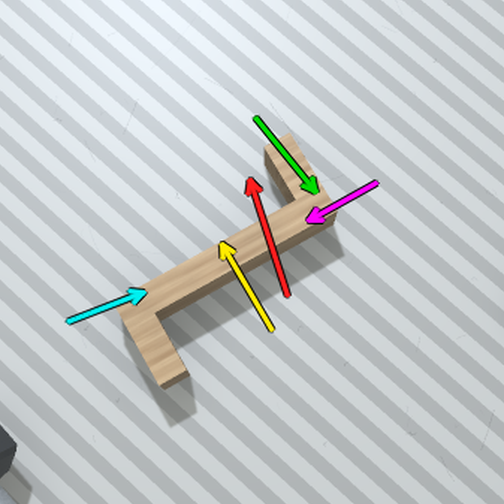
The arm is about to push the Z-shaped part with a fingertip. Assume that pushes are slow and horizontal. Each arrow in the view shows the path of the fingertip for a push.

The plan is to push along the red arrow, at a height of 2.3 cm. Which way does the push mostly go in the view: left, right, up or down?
up

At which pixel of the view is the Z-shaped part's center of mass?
(227, 261)

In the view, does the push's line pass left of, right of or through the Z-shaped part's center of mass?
Right of it

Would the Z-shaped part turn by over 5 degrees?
Yes.
